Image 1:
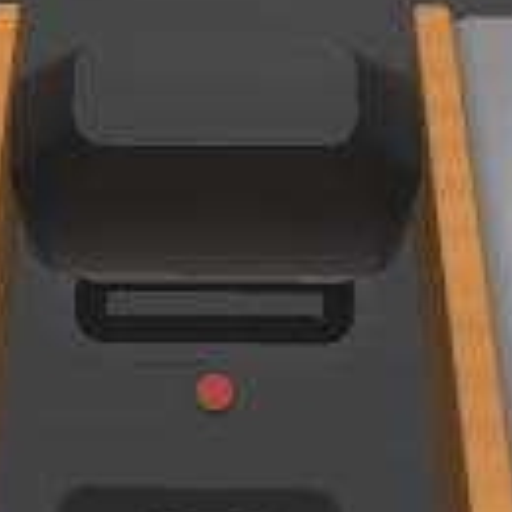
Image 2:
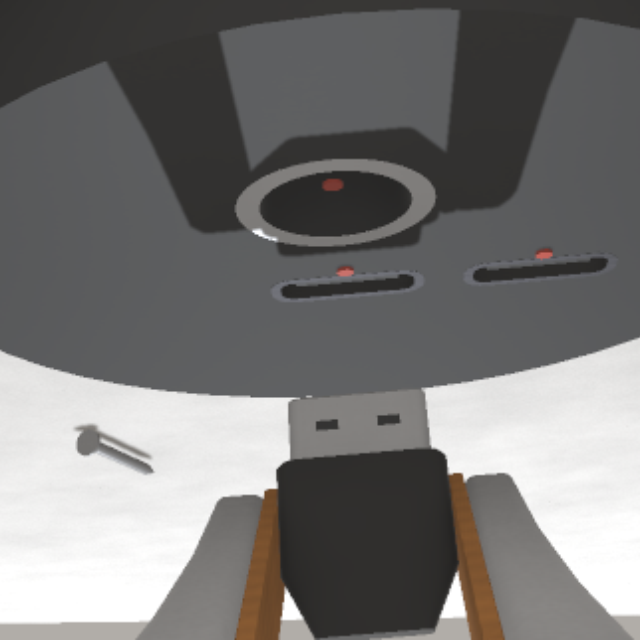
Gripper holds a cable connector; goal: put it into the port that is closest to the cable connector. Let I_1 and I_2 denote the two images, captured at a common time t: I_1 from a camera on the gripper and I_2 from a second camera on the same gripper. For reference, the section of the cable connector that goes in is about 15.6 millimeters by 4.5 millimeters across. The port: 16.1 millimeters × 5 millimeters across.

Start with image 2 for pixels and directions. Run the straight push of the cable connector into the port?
Yes. It's lined up and straight, so guide it straight in.
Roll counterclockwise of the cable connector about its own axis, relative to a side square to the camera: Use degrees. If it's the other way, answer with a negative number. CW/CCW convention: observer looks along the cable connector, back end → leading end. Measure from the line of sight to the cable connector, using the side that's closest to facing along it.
1
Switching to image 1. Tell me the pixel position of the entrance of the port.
(214, 300)
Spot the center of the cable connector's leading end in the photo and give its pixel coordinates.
(215, 241)
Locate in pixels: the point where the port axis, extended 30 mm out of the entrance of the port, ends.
(216, 143)
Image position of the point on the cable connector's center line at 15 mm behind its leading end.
(215, 156)
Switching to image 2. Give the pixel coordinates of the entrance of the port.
(347, 286)
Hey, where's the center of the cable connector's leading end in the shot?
(356, 398)
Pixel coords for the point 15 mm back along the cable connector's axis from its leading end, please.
(367, 538)
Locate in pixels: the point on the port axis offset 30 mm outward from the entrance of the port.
(368, 553)
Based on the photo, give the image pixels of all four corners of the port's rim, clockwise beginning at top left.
(278, 284), (414, 272), (414, 288), (283, 299)
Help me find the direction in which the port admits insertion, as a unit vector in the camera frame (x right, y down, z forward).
[-0.07, -0.84, 0.54]
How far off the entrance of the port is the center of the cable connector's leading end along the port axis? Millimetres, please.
13 mm
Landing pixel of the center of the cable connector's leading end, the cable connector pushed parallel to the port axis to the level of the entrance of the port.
(347, 285)
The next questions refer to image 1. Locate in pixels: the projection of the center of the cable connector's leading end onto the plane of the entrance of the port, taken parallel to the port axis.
(214, 302)
